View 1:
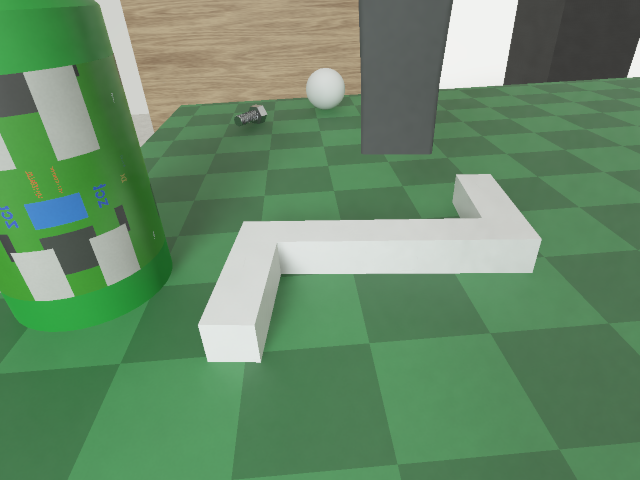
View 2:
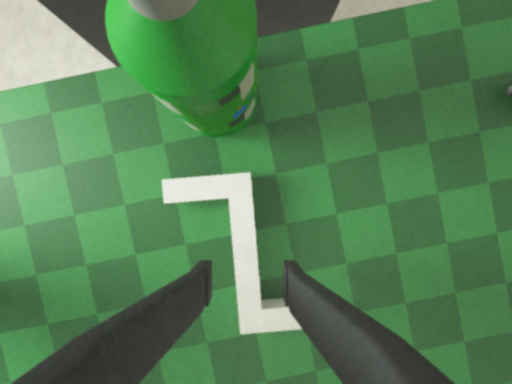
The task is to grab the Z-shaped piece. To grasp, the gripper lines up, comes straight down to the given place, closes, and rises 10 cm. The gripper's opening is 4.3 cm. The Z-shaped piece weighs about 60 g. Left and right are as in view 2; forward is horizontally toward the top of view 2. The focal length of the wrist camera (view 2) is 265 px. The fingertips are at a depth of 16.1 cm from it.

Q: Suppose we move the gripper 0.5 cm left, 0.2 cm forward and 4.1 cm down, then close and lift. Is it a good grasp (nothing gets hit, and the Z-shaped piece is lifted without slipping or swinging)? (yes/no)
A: no

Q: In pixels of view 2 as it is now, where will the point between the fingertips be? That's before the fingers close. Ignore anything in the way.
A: [242, 256]

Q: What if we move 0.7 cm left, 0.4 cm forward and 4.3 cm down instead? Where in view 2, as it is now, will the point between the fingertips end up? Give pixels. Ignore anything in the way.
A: [240, 253]

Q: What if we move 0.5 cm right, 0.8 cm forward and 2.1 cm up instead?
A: [255, 278]

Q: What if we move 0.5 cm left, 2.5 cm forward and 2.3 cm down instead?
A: [241, 230]

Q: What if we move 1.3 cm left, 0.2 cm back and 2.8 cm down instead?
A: [231, 266]

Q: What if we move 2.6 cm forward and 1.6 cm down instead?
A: [248, 230]

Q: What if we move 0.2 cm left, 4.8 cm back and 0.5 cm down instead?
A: [244, 349]

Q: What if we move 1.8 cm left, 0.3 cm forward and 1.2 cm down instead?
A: [220, 266]
